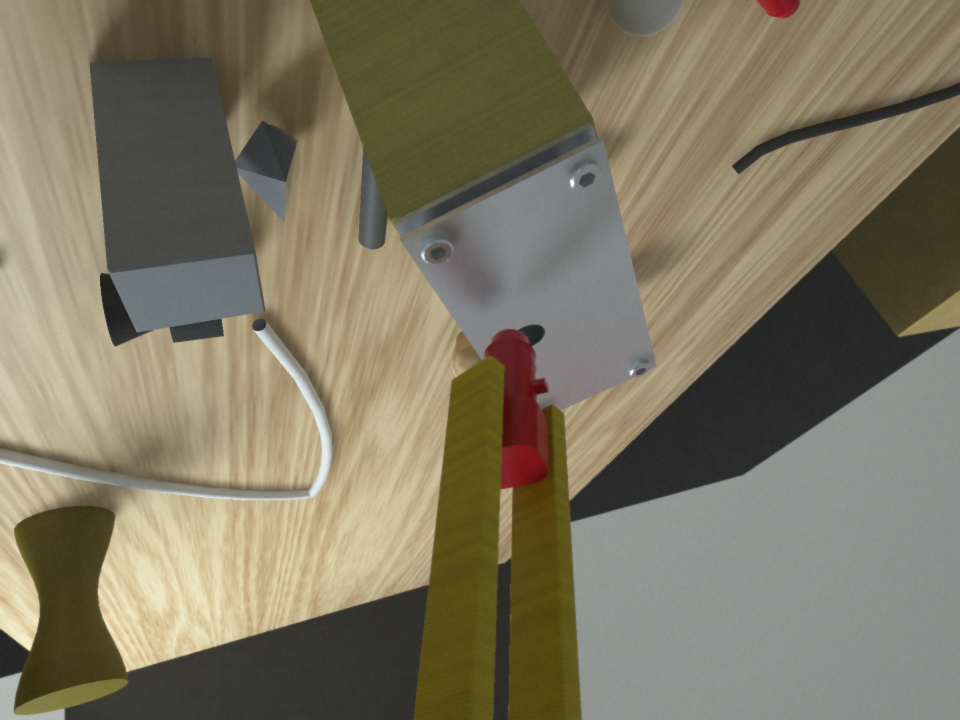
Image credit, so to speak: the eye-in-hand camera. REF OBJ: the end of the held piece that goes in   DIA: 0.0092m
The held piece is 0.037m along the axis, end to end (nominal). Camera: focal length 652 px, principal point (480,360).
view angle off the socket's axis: 55 degrees
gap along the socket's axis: 8.0 mm
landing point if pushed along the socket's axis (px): (500,318)
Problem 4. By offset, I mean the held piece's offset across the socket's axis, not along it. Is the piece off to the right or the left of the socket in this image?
The left
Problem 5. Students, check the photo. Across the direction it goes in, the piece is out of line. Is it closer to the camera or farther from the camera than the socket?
Closer
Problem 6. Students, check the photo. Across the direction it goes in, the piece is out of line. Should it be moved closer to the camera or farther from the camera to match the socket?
Farther
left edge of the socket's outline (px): (511,343)
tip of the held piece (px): (510,342)
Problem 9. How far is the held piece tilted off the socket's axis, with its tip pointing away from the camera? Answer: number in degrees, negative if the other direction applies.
15
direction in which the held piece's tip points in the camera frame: [0.05, -0.70, 0.72]
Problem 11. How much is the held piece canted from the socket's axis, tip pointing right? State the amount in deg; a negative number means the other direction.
16
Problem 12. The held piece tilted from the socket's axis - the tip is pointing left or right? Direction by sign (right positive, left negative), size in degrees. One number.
16
